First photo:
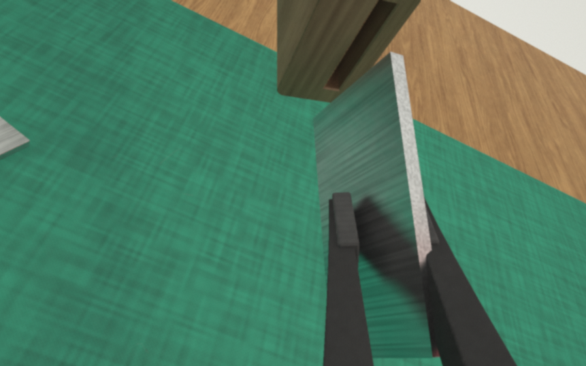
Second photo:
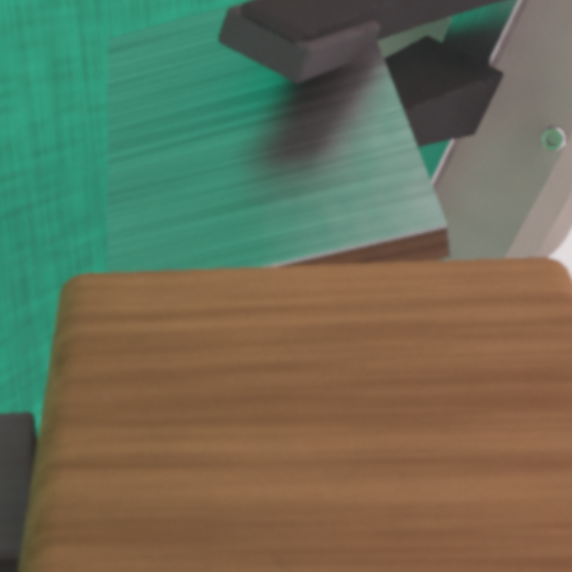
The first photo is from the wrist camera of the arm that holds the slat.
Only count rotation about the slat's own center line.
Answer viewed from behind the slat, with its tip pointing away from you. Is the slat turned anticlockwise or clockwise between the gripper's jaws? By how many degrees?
clockwise, 30.7 deg
